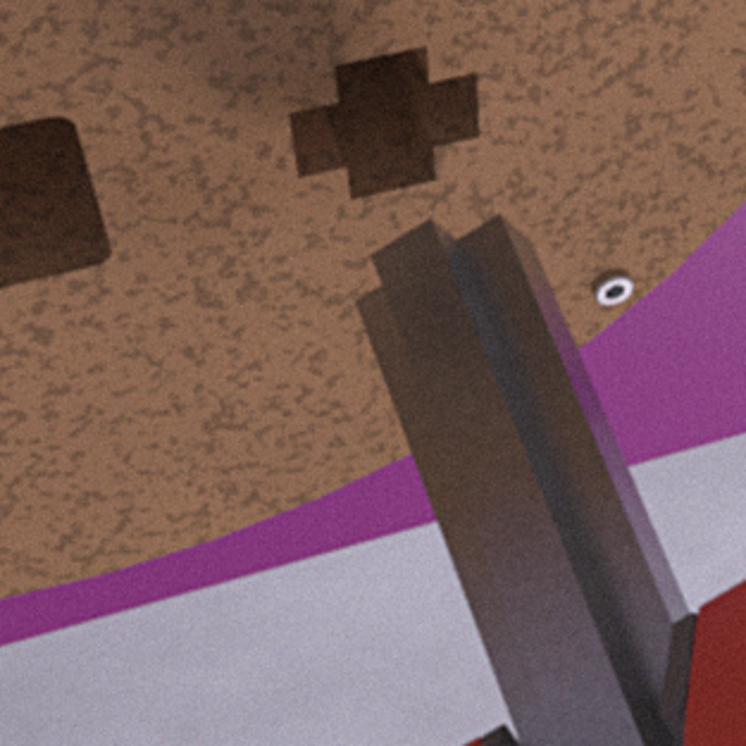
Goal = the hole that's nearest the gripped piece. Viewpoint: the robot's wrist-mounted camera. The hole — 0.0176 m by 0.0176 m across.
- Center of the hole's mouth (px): (387, 125)
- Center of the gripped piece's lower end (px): (444, 271)
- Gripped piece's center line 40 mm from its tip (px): (598, 656)
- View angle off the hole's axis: 47 degrees
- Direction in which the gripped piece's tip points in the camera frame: [-0.38, -0.84, 0.39]
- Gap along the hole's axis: 17 mm
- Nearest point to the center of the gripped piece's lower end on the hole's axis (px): (442, 256)
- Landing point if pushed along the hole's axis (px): (389, 141)
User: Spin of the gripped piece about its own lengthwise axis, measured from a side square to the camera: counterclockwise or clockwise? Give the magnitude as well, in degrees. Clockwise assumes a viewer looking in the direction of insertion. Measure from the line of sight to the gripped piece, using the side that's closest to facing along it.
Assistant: Counterclockwise, 18 degrees
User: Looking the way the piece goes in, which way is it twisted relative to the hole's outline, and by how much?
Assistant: Counterclockwise, 29°
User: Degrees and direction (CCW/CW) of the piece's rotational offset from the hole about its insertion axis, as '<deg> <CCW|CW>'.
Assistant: 29 CCW
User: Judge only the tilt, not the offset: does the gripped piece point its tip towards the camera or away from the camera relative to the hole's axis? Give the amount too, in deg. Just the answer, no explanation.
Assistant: Towards, 5 degrees
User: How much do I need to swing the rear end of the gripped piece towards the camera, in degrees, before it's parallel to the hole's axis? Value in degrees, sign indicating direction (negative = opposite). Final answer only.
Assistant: 5
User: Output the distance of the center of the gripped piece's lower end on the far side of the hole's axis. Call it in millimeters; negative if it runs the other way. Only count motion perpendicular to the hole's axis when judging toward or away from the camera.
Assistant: 2
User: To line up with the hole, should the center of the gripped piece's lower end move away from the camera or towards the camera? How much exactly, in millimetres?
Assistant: Towards, 2 mm
